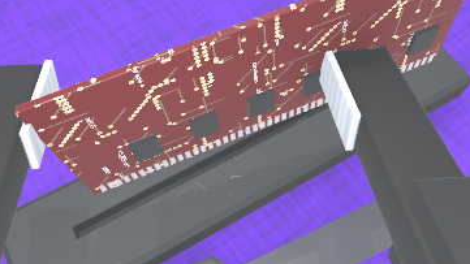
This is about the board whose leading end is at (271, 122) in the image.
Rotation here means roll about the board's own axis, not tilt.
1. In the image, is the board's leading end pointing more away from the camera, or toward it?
Away
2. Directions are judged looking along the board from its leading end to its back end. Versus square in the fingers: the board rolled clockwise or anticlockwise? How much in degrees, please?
Clockwise, 17°
